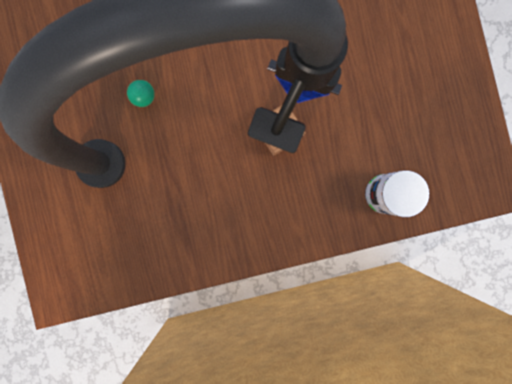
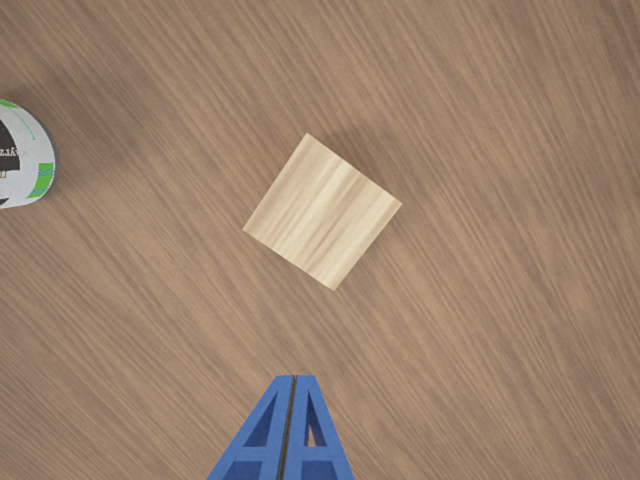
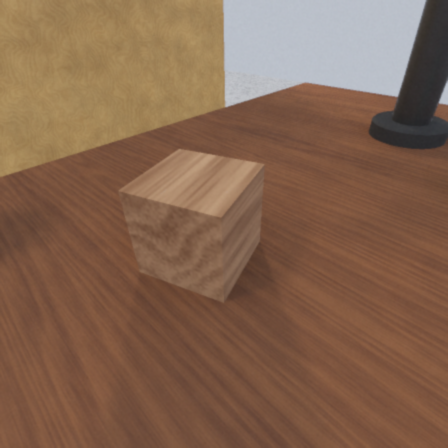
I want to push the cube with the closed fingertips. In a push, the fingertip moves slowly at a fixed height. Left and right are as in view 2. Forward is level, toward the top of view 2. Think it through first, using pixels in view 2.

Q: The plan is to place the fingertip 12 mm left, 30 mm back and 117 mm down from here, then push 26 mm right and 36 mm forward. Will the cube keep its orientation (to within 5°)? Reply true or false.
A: Center of mass: [321, 207]
Path: [295, 304] to [334, 253]
Looking along the push, its line passes 23 mm right of the center of mass.
Pushing on the right turns it counterclockwise.
Answer: false
